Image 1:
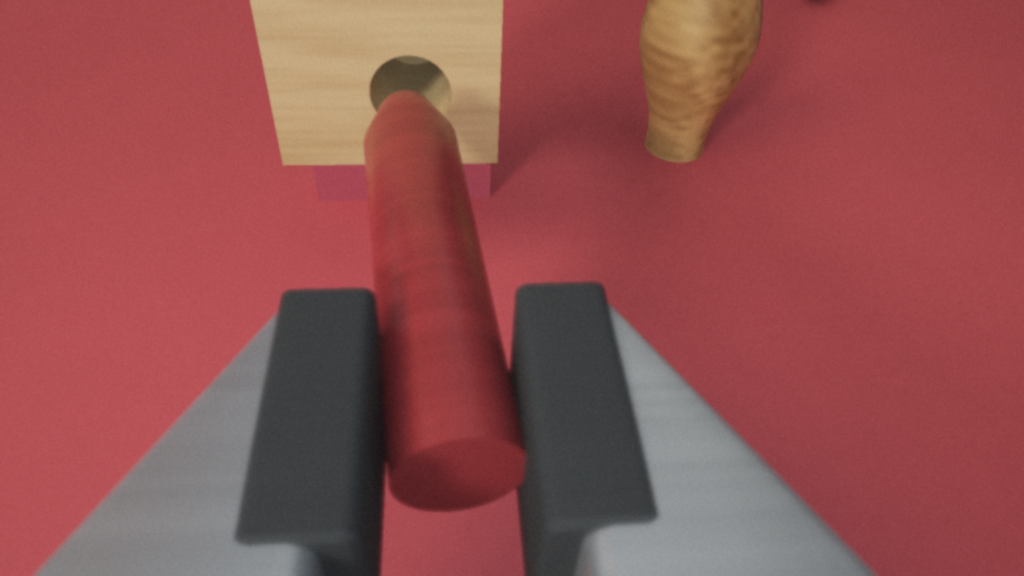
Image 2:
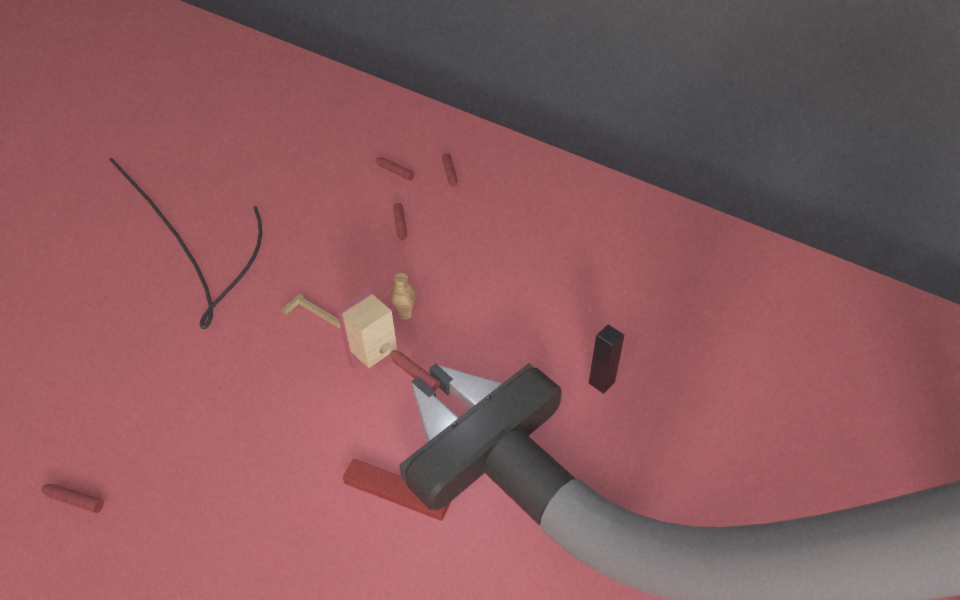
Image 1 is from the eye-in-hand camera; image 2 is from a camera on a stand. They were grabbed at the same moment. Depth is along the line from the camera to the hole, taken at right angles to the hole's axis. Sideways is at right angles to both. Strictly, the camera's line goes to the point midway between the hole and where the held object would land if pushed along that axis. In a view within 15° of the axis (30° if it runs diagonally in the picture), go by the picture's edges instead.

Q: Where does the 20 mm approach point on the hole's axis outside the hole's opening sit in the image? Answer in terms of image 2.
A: (400,362)
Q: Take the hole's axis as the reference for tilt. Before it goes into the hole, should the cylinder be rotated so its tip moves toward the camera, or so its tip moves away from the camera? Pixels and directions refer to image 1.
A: It should be rotated so its tip moves away from the camera.
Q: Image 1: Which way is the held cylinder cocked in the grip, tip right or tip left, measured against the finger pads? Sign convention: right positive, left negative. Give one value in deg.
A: -6
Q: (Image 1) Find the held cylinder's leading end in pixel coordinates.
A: (406,114)
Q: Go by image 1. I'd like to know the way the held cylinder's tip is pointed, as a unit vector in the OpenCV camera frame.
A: [-0.18, -0.72, 0.68]
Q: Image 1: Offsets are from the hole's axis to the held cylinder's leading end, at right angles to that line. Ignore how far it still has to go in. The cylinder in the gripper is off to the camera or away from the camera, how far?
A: To the camera, 2.9 mm.
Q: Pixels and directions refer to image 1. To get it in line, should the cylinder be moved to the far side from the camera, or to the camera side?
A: To the far side from the camera, 2.9 mm.
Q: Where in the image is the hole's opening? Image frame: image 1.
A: (410,94)
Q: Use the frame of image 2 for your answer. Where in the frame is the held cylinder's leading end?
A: (392,353)
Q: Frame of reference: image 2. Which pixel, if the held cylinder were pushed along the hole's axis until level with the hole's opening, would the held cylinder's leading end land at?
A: (384,346)
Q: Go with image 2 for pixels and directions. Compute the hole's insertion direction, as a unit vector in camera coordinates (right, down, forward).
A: [-0.68, -0.54, 0.49]
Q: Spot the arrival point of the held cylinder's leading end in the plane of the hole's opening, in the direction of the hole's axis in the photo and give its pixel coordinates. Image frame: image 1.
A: (408,73)
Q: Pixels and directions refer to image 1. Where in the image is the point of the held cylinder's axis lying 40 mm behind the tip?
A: (447,391)
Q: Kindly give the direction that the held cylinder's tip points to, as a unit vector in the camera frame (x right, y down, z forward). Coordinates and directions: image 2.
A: [-0.75, -0.52, 0.40]
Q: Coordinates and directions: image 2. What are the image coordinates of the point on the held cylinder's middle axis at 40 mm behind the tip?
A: (428,381)
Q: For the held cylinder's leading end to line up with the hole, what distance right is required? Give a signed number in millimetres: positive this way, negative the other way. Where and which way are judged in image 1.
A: 0.4
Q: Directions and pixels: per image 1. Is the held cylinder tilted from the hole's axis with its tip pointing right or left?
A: left
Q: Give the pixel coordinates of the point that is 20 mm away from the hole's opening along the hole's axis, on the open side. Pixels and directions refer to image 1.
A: (407,182)
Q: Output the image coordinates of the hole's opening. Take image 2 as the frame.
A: (384,348)
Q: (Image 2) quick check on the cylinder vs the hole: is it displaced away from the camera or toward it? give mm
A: toward the camera, 2.7 mm
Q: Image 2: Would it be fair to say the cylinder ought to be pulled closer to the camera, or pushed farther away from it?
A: pushed
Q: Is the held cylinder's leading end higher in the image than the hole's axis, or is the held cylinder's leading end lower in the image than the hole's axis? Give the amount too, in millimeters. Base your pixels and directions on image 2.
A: higher, 1.0 mm
